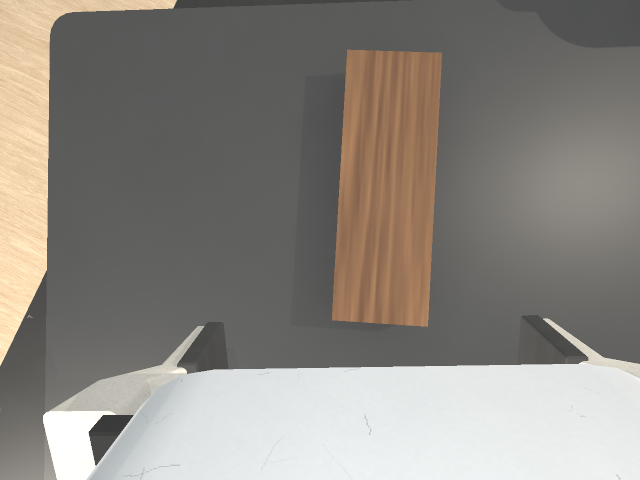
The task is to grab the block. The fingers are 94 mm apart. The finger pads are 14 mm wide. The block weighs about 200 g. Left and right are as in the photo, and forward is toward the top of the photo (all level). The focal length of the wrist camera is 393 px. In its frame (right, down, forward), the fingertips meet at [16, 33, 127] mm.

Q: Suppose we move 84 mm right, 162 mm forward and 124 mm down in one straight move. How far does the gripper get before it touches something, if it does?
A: About 201 mm

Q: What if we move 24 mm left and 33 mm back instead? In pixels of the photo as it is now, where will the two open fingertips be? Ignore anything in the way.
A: [153, 443] and [441, 441]

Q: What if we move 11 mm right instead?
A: [259, 345] and [554, 340]
